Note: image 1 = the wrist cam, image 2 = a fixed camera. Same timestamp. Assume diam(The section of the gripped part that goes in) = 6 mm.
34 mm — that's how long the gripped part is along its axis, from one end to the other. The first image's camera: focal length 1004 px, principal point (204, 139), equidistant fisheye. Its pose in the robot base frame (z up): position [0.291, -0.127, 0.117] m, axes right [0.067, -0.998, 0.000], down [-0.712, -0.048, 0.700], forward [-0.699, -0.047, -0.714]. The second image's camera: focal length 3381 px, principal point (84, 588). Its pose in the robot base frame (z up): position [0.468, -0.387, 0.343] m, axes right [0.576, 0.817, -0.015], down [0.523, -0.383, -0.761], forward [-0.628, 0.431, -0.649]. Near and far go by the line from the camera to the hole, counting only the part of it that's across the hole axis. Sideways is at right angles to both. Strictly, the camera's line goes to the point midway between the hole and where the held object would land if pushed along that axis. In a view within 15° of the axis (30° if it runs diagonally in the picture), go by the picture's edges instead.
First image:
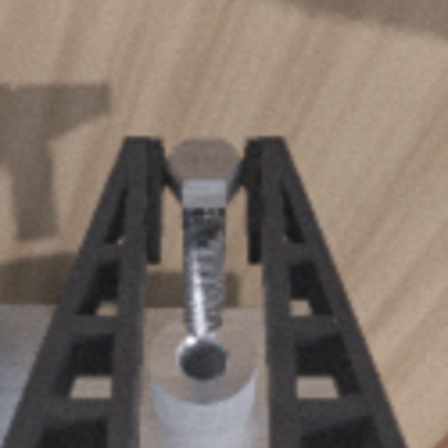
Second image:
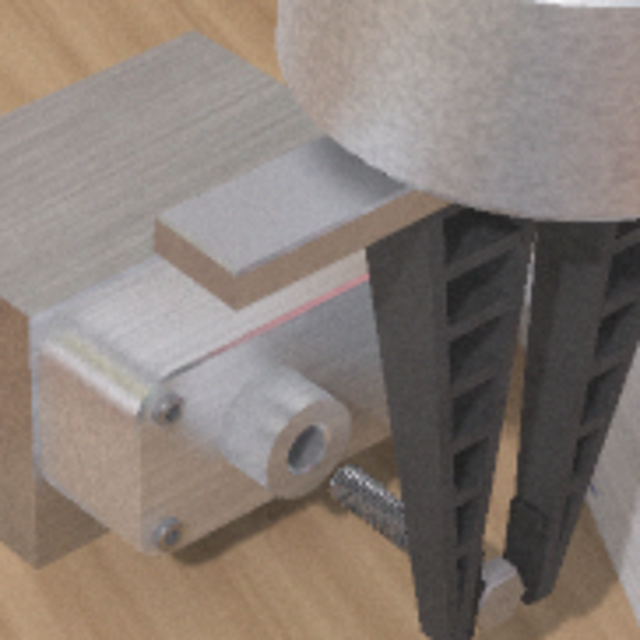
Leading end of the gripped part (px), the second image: (343, 480)
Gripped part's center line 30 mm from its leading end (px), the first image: (204, 179)
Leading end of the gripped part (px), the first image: (203, 323)
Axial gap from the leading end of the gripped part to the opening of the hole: 8 mm

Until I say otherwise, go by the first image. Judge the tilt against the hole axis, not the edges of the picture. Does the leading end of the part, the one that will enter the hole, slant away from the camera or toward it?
toward

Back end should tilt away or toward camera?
toward
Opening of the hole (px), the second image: (308, 449)
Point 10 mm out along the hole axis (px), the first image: (202, 321)
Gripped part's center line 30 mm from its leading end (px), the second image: (484, 588)
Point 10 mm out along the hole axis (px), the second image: (354, 481)
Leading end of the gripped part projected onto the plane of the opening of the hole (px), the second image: (308, 455)
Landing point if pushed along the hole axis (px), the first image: (203, 351)

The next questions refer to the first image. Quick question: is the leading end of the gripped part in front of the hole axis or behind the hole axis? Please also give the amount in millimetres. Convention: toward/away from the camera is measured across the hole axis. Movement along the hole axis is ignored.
Behind, 1 mm
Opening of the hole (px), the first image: (202, 358)
